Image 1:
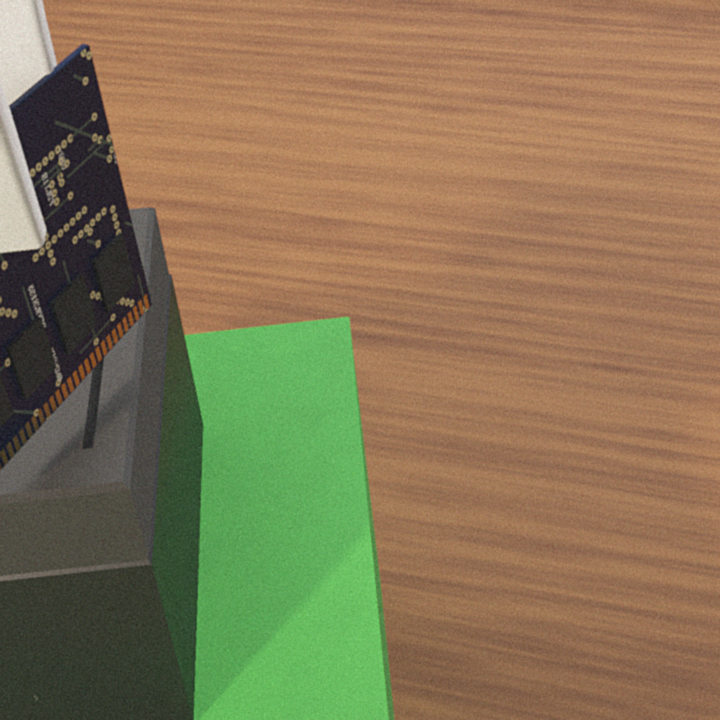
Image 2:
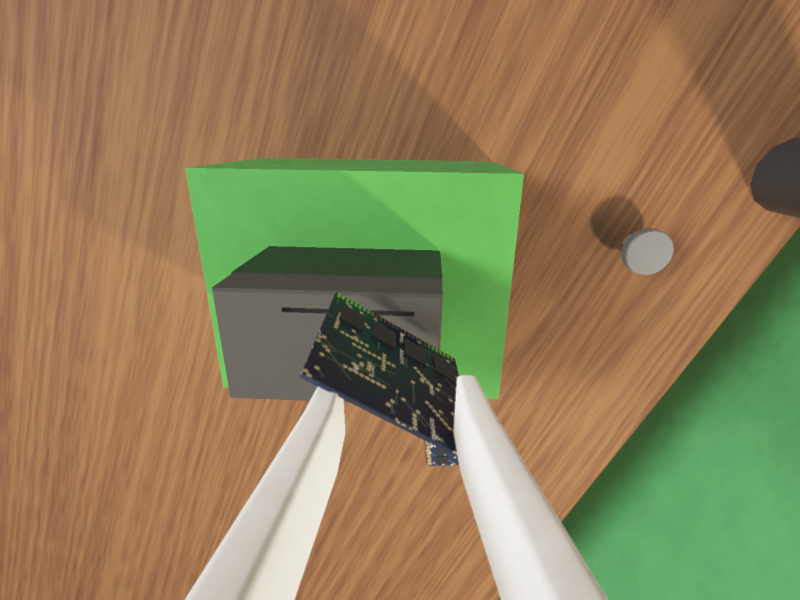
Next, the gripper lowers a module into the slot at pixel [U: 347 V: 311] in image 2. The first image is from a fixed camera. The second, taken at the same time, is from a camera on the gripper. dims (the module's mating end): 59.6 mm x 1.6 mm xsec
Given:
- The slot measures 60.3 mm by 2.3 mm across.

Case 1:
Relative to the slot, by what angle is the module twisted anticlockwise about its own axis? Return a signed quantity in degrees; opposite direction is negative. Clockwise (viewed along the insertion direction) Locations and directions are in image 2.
-31

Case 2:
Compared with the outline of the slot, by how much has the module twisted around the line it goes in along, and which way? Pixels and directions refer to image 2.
Clockwise, 31°.

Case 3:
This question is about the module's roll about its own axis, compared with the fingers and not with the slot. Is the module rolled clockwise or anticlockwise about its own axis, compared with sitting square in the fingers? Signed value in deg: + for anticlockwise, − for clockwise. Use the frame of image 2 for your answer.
-31

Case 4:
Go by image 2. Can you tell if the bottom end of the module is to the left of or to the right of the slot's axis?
Right

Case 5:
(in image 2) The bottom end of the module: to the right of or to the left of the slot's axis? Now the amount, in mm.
22.6 mm right
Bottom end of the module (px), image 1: (69, 392)
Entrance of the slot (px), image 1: (99, 357)
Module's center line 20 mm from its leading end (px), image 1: (46, 318)
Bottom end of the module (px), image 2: (396, 327)
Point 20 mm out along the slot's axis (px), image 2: (338, 331)
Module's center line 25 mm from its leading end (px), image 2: (395, 355)
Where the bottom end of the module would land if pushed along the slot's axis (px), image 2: (398, 318)
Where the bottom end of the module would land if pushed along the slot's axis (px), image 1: (79, 426)

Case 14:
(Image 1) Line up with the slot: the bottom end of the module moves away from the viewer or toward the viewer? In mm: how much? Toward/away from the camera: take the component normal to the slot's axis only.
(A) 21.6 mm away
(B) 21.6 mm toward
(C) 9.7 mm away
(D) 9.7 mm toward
A

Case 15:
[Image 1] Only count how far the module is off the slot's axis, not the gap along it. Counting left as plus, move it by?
-8.0 mm

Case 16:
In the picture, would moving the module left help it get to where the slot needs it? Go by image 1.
No
